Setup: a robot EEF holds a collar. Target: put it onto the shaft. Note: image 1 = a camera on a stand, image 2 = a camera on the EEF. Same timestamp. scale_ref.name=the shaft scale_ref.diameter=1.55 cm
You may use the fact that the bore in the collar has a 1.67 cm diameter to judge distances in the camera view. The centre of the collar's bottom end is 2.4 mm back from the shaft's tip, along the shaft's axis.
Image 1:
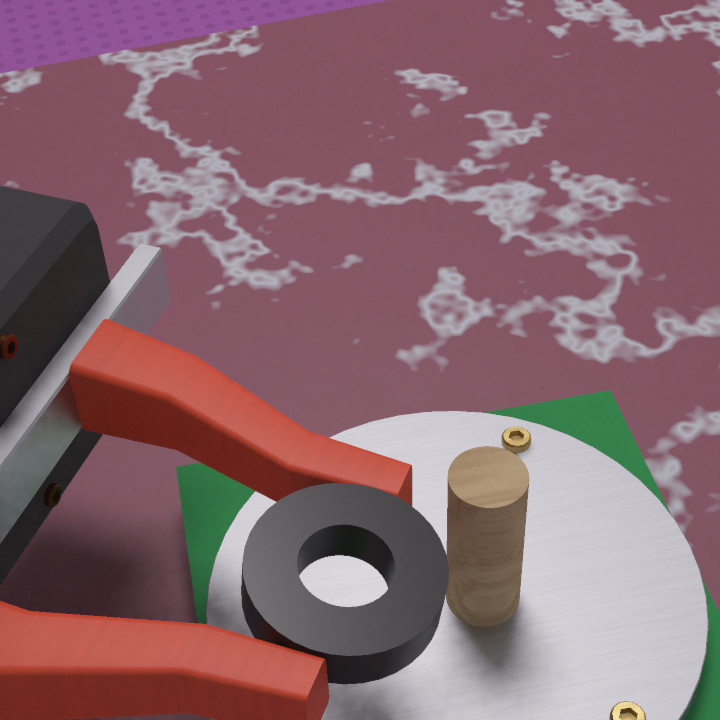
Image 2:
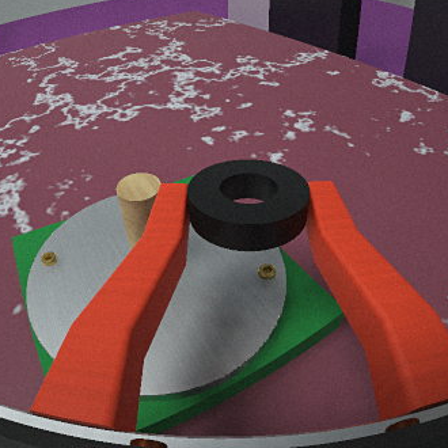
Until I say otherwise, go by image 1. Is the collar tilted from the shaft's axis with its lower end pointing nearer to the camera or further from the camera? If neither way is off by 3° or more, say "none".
none
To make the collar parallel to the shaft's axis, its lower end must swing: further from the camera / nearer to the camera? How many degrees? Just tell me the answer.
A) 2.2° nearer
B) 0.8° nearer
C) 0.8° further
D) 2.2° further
A
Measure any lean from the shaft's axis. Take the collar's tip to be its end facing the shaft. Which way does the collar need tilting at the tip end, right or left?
Right
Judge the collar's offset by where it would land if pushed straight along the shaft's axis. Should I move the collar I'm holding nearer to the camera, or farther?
I should move it farther.
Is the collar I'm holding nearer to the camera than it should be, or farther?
It's nearer than it should be.
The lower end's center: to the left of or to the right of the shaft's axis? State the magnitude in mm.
26.8 mm left
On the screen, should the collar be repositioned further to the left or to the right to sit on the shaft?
It should be repositioned further to the right.
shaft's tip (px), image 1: (488, 476)
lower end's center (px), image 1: (341, 595)
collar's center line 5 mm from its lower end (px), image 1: (344, 578)
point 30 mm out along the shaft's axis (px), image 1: (493, 363)
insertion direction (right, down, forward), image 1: [0.04, 0.72, 0.69]
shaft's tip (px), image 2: (138, 186)
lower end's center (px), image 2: (248, 213)
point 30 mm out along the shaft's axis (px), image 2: (125, 107)
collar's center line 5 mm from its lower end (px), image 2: (248, 199)
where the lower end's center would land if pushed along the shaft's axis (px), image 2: (247, 219)
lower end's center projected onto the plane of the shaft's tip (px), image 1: (342, 603)
